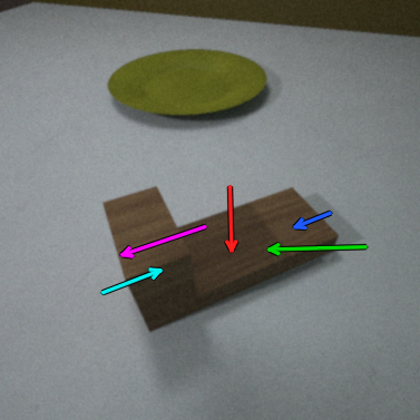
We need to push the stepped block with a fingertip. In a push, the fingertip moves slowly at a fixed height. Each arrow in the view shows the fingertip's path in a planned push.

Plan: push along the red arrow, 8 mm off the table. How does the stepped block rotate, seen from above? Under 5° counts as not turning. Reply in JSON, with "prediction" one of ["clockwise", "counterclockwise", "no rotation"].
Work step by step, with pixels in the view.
The push goes from (230, 187) to (231, 250).
In the view, it goes mostly down.
The center of mass is at (206, 249). Projected to the push's height, it's at (207, 258).
The push's line passes right of the center of mass.
Pushing down, right of the center of mass, turns it clockwise.
Answer: {"prediction": "clockwise"}
